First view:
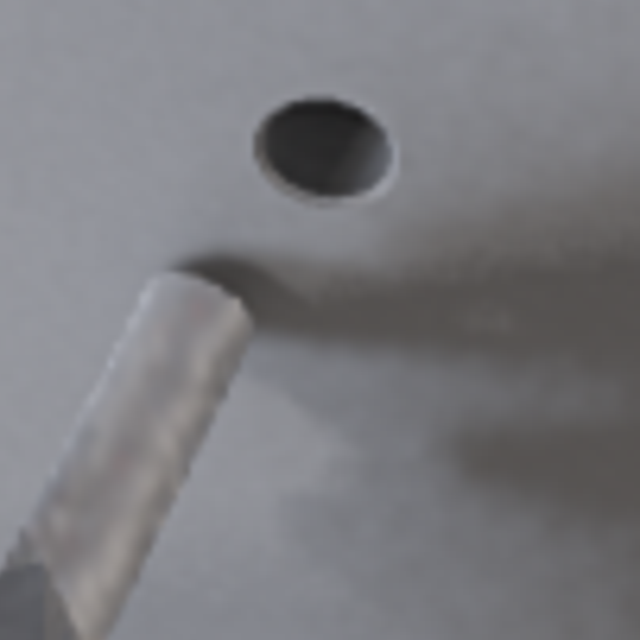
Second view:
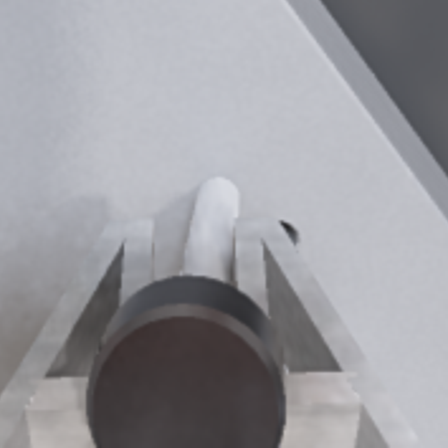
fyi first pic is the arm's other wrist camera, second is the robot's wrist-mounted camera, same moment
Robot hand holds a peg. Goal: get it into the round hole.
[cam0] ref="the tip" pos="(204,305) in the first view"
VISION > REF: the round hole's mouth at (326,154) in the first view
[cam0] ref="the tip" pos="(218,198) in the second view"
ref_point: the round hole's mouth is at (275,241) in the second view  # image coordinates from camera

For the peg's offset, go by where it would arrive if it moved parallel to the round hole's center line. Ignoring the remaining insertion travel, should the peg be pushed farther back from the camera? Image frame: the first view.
No.
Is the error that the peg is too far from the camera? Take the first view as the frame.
Yes
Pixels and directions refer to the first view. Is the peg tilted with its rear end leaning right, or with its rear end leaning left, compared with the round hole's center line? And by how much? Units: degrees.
Left, 13°
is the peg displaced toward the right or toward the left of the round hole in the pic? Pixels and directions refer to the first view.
toward the left
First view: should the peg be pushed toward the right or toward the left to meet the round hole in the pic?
toward the right
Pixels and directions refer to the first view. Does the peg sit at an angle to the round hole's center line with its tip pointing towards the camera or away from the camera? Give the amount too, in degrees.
Towards, 14°
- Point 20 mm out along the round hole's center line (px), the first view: (240,629)
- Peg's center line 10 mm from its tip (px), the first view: (87,538)
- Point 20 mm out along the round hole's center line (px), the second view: (307,403)
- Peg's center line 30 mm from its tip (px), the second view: (194,348)
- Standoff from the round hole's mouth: 1 mm
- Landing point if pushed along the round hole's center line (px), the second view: (218,193)
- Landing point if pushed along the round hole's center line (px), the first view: (207,291)
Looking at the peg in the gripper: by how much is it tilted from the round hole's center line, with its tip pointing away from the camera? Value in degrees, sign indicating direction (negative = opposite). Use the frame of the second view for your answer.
+18
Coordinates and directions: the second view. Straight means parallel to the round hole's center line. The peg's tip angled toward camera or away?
away
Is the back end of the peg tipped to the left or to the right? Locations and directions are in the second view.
left
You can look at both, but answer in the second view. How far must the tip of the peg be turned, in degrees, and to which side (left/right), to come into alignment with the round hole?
5 degrees, left
